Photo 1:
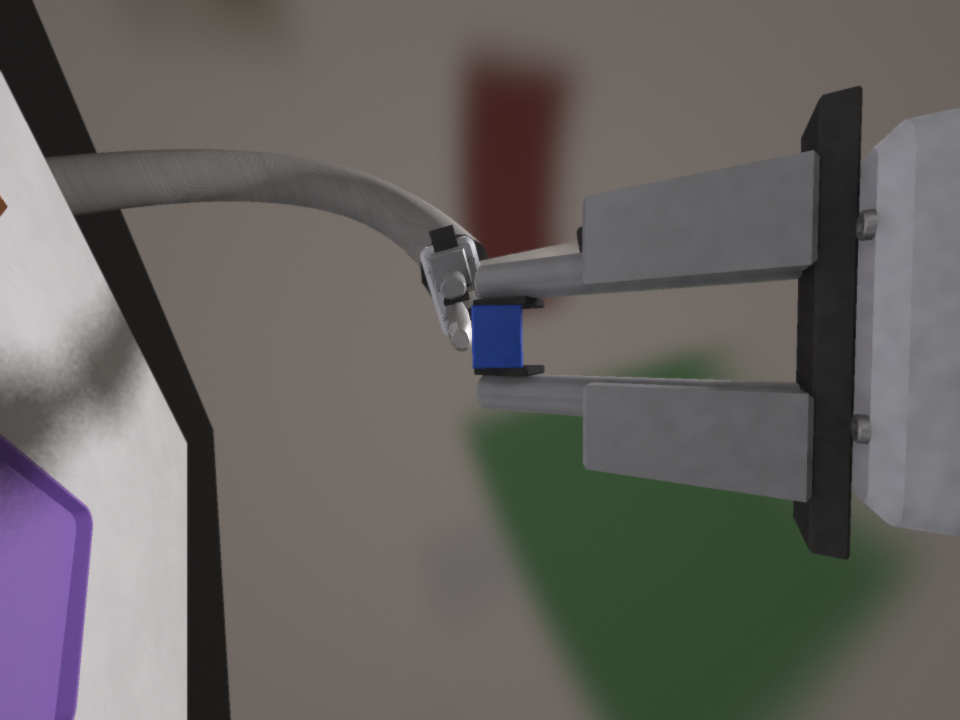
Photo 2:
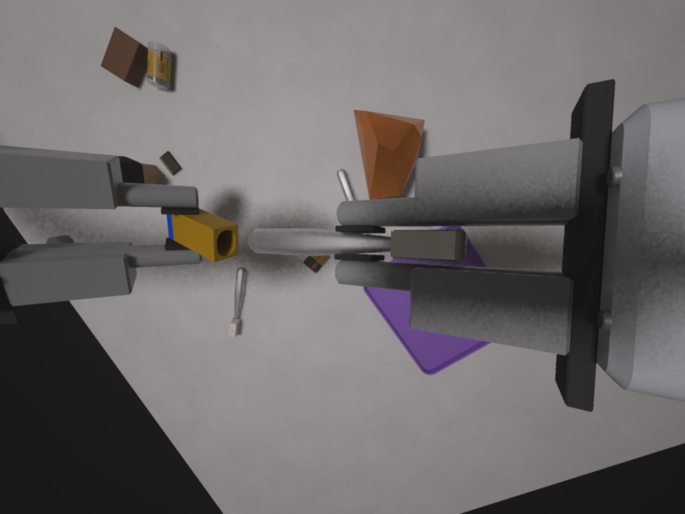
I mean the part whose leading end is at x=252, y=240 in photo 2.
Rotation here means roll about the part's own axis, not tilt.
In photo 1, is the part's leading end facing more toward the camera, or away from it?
Toward
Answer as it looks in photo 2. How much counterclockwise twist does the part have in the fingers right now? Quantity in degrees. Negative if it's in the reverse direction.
0.0
